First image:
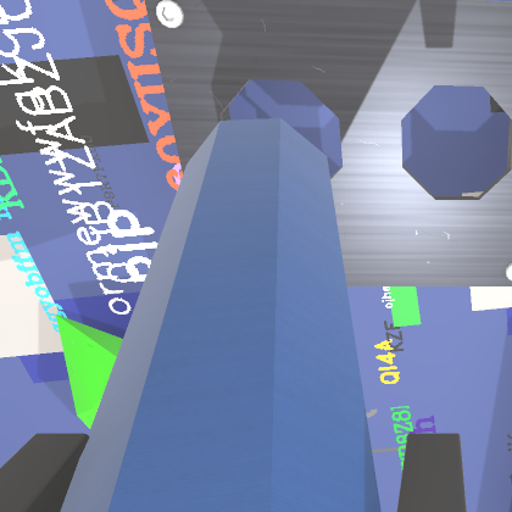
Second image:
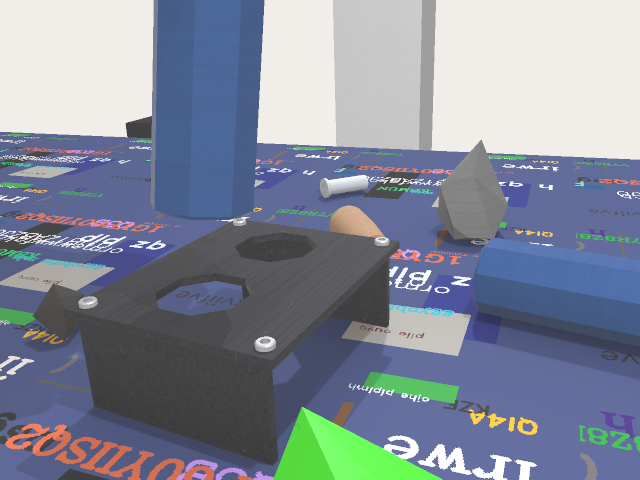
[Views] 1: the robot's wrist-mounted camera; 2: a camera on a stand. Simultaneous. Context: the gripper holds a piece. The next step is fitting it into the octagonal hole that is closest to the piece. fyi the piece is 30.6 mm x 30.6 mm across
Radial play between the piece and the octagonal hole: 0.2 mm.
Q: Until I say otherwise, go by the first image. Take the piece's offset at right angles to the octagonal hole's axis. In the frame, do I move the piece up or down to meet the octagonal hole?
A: up

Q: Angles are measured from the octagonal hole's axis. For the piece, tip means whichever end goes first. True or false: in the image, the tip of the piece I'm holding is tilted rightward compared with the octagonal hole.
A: False

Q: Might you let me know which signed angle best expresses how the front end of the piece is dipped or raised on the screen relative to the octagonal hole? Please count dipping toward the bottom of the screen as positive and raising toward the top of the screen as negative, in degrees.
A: -3°
